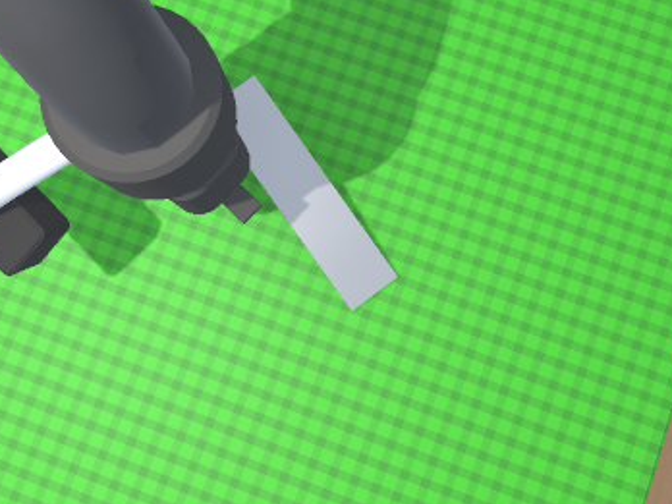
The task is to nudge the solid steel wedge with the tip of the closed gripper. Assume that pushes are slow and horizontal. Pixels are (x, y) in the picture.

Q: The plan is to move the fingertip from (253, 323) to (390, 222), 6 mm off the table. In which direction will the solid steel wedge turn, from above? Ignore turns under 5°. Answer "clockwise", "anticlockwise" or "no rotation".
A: anticlockwise

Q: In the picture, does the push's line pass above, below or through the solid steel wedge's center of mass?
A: Below it
